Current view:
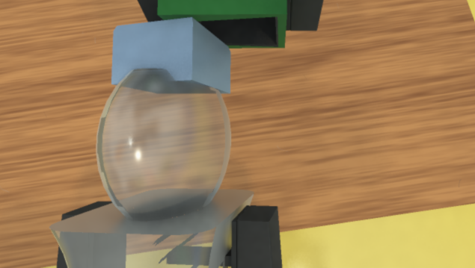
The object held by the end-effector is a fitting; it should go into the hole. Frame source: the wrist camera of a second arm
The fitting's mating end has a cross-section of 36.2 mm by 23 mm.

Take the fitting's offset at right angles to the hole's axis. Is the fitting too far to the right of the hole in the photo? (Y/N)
N

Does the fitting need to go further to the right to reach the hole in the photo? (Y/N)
Y

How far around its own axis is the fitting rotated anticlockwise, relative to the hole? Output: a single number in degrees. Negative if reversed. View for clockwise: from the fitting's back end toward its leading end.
7

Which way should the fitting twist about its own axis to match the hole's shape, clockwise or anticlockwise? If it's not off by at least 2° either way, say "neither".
Clockwise

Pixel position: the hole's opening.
x=233, y=34

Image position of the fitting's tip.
x=176, y=35

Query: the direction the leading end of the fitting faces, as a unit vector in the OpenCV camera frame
[-0.01, -0.99, 0.10]

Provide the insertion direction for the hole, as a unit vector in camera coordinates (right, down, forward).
[0.00, -1.00, 0.08]

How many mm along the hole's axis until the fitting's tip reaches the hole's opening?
0.7 mm

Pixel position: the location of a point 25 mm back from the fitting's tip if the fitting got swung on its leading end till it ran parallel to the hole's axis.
x=174, y=122

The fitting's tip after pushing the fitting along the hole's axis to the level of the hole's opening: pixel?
x=176, y=33

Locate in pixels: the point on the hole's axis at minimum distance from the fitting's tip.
x=233, y=36
